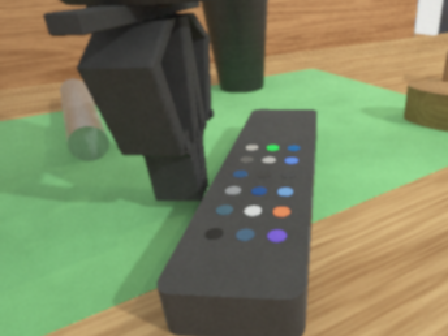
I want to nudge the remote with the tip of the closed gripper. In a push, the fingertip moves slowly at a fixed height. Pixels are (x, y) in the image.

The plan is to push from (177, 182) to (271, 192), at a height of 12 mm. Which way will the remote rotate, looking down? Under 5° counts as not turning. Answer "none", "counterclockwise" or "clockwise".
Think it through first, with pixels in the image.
In the image, it goes mostly right.
The center of mass is at (268, 179).
The push's line passes below the center of mass.
Pushing right, below the center of mass, turns it counterclockwise.
Answer: counterclockwise
